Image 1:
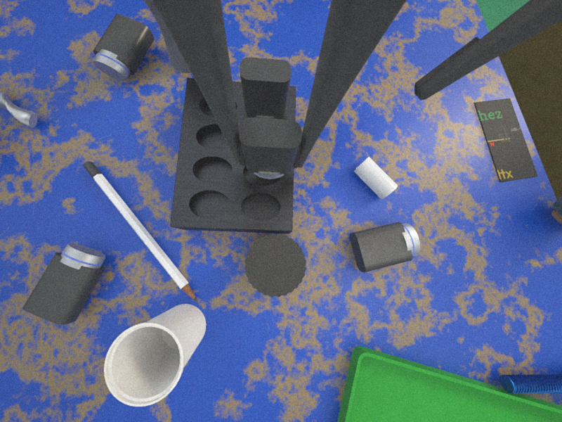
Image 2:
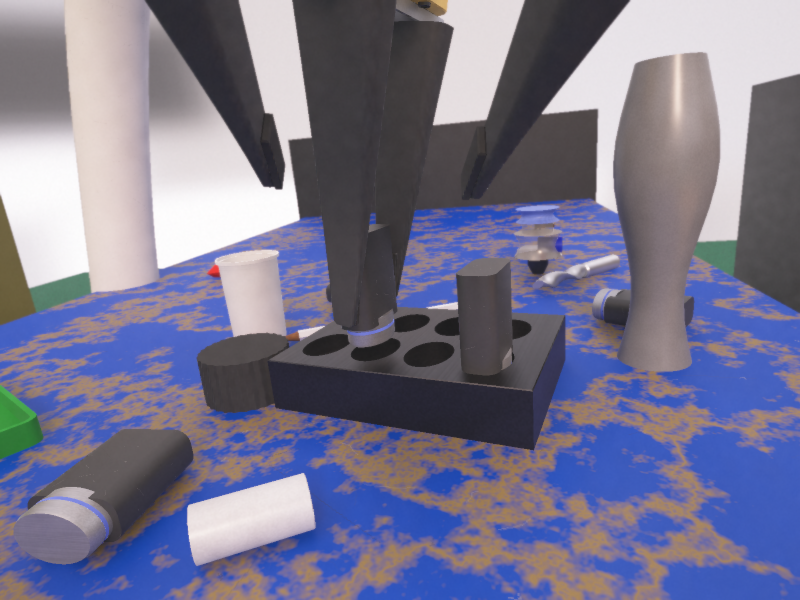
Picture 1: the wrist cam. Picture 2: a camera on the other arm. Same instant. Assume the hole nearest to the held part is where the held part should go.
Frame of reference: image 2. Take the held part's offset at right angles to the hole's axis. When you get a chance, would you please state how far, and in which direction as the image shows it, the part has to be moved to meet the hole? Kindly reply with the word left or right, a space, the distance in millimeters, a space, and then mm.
right 1.1 mm
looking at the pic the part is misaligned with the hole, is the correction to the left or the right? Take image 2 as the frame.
to the right
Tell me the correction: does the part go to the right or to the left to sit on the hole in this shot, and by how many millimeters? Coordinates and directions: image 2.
To the right, 1.1 millimeters
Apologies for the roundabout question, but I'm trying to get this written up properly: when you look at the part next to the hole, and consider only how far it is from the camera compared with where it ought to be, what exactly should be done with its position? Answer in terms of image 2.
Move it farther from the camera
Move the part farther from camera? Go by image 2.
Yes
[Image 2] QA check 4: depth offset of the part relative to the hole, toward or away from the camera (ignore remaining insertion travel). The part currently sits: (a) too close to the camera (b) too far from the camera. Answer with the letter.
a
